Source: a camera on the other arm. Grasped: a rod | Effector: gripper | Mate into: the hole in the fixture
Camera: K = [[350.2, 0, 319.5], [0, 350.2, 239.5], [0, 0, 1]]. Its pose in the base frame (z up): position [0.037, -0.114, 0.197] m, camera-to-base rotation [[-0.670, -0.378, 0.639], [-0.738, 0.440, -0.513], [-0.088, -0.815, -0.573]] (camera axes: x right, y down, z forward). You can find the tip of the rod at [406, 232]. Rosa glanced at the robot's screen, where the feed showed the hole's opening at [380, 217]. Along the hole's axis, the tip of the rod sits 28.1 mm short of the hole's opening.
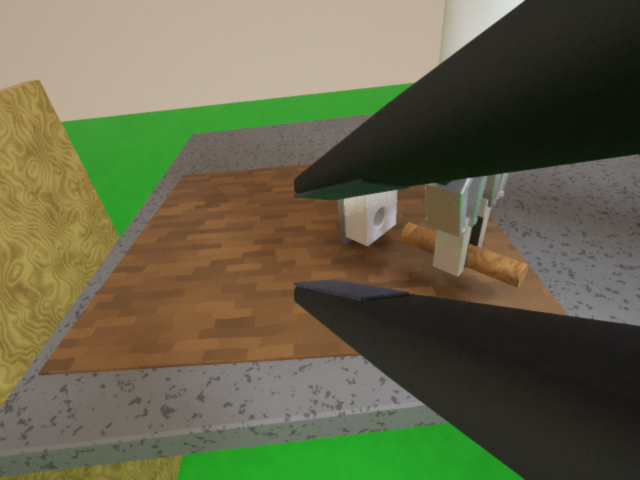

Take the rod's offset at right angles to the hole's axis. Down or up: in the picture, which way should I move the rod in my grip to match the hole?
up
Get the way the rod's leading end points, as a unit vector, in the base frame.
[1.00, 0.08, 0.00]
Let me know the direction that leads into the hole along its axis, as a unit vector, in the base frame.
[1.00, 0.08, 0.00]
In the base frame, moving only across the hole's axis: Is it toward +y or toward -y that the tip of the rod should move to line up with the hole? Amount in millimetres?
1.7 mm -y
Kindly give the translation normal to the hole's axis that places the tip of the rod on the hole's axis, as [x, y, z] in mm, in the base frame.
[0.1, -1.7, 3.3]
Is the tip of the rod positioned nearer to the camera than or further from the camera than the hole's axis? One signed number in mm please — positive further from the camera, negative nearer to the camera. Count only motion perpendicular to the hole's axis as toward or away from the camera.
0.6
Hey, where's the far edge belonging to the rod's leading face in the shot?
[410, 233]
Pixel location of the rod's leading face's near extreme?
[402, 230]
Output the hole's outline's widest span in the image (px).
20
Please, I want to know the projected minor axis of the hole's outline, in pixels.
10
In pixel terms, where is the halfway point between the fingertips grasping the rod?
[457, 258]
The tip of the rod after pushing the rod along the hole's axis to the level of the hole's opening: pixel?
[379, 221]
